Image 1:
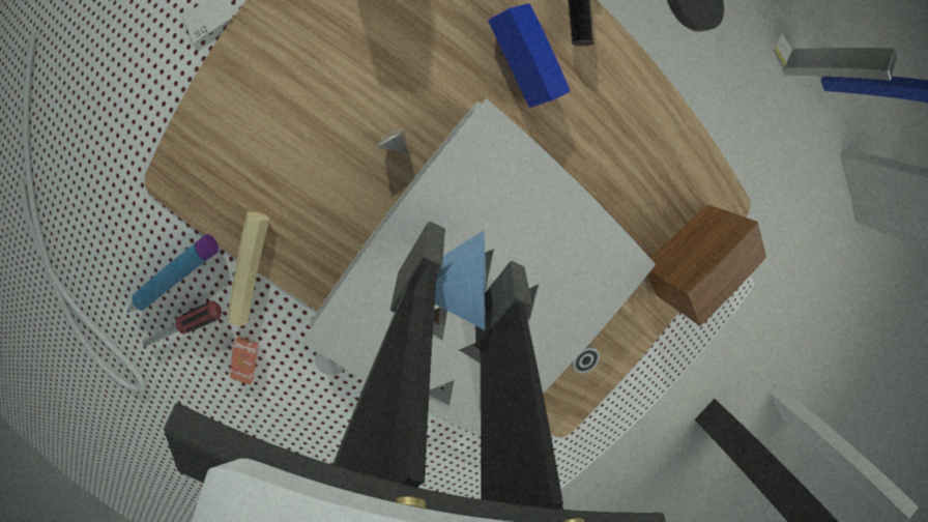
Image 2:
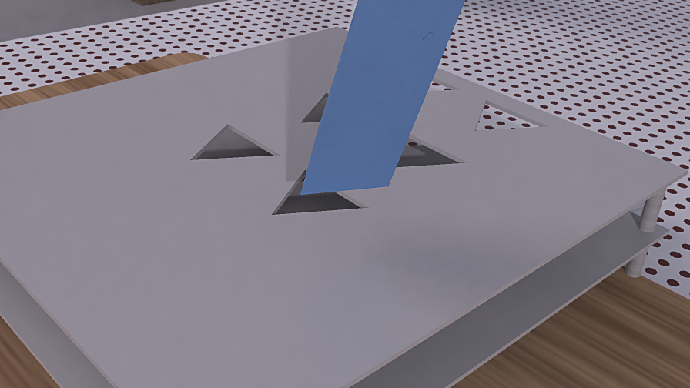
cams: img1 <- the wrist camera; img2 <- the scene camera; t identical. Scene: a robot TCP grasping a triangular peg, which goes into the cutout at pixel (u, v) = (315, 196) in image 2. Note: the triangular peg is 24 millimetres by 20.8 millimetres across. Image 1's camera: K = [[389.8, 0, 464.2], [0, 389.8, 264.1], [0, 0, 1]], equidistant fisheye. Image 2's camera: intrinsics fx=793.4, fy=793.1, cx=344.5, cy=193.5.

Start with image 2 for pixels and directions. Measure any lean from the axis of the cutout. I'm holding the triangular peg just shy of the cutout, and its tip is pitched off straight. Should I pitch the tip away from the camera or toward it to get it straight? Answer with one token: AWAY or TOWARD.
TOWARD
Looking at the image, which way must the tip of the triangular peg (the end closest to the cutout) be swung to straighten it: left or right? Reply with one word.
right
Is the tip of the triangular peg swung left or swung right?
It's swung left.
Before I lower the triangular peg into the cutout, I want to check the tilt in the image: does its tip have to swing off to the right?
Yes
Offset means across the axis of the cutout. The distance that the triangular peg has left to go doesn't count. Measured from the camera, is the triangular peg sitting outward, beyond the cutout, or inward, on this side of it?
Inward
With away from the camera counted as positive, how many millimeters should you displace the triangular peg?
16.6 mm
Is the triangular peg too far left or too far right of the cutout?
right
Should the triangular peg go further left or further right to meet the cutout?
left
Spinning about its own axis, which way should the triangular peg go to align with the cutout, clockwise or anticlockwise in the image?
It should go clockwise.
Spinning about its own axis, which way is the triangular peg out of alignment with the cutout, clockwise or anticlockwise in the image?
It's out anticlockwise.
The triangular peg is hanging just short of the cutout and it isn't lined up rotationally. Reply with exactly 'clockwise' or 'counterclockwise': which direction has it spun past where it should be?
counterclockwise
